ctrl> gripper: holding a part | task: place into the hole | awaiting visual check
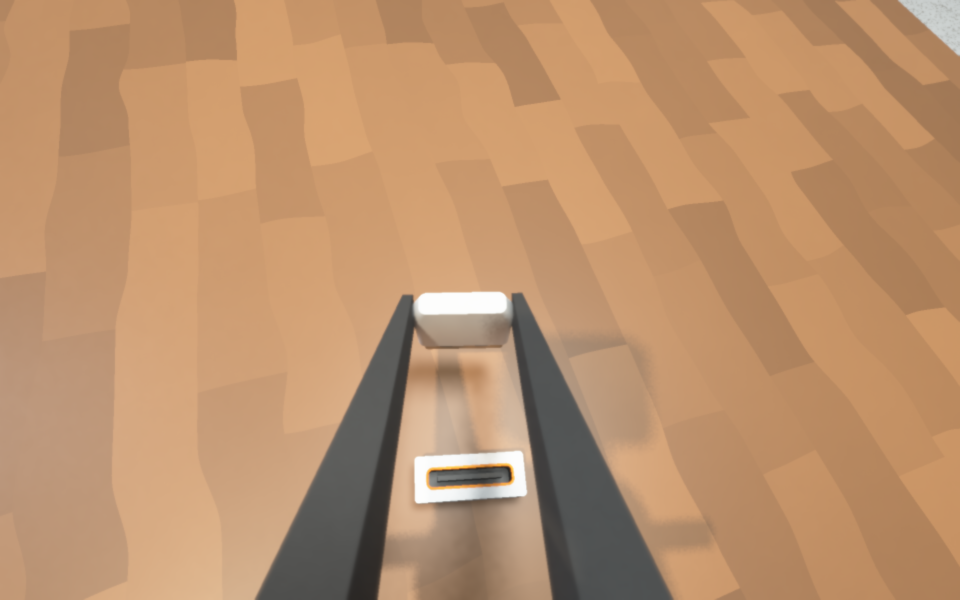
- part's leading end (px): [463, 342]
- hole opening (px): [470, 476]
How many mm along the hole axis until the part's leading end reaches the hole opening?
Hard to tell from nearly end-on: roughly 6 to 25 mm. A side view would help.
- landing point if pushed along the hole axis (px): [461, 353]
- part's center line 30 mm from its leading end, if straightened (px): [470, 309]
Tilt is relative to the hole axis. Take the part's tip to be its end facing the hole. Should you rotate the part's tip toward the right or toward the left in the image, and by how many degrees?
Toward the left, 5°
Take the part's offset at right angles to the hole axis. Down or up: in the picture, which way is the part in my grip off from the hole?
up
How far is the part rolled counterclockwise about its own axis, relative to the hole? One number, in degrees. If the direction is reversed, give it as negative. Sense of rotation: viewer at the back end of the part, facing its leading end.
-3
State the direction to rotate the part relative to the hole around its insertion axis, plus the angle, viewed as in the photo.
counterclockwise, 3°
